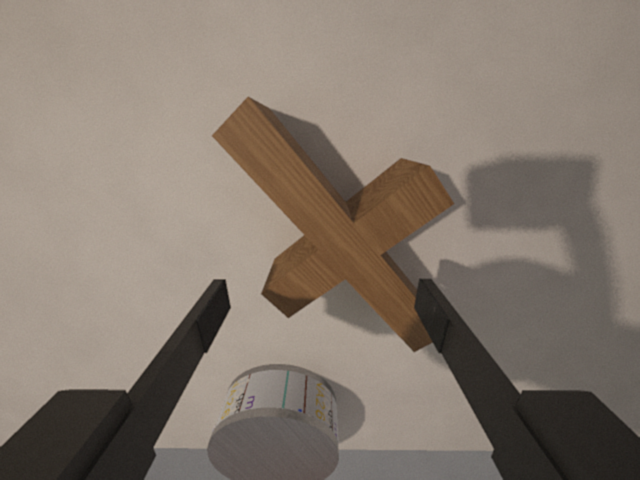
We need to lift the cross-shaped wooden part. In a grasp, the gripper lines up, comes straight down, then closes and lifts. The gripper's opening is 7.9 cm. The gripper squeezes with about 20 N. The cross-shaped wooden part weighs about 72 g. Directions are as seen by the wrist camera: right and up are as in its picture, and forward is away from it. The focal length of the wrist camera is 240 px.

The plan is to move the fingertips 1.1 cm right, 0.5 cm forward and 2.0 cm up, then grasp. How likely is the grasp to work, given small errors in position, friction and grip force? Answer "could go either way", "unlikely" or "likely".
likely

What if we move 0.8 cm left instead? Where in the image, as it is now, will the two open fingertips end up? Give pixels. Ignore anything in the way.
(208, 293) and (396, 293)

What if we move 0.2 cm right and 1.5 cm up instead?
(234, 257) and (421, 256)

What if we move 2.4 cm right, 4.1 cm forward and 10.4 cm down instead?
(296, 452) and (429, 453)

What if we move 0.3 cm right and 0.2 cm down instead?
(235, 299) and (422, 298)

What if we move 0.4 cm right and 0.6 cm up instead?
(238, 280) and (426, 280)
